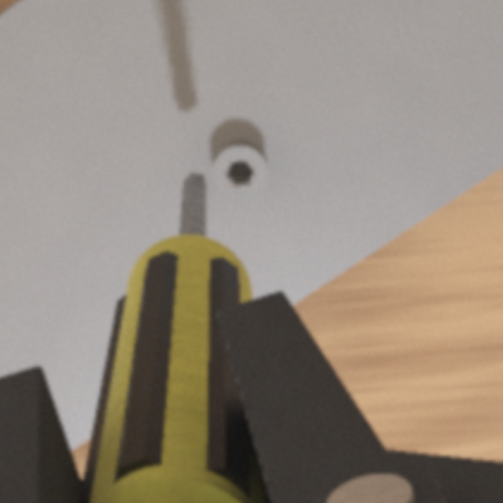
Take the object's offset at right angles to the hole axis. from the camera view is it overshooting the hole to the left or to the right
to the left

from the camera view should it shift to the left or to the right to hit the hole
to the right

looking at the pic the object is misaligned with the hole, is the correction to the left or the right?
to the right

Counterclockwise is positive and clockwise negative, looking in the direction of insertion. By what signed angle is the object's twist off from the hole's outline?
-18.7°

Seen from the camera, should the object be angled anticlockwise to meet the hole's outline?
Yes
